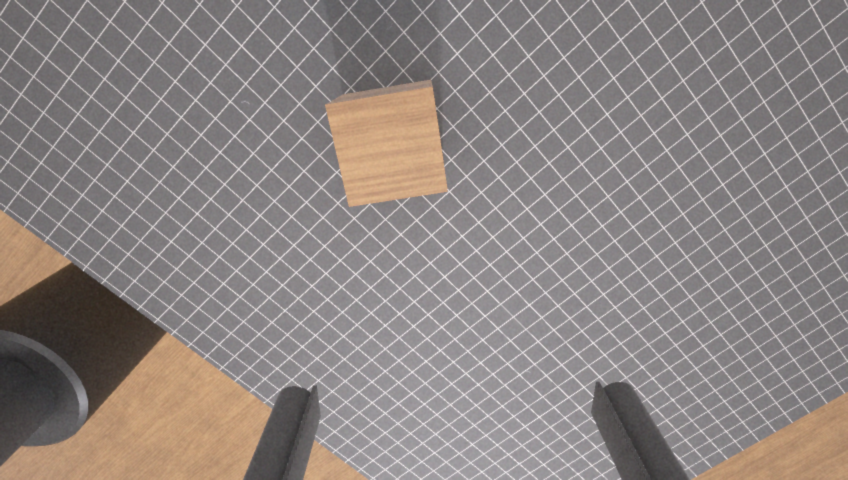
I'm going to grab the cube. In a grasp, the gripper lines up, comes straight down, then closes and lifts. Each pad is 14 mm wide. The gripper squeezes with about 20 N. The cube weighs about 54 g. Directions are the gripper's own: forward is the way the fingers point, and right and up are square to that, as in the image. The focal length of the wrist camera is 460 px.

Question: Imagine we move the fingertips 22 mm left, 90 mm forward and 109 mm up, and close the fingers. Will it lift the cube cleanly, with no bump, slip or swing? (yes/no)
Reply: no

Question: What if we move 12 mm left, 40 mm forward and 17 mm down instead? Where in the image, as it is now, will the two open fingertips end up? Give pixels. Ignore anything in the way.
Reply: (314, 368) and (532, 365)

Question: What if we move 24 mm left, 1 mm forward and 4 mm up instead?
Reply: (250, 390) and (525, 387)

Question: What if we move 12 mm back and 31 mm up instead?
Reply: (300, 350) and (619, 346)

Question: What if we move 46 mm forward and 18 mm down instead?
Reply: (343, 361) and (554, 359)
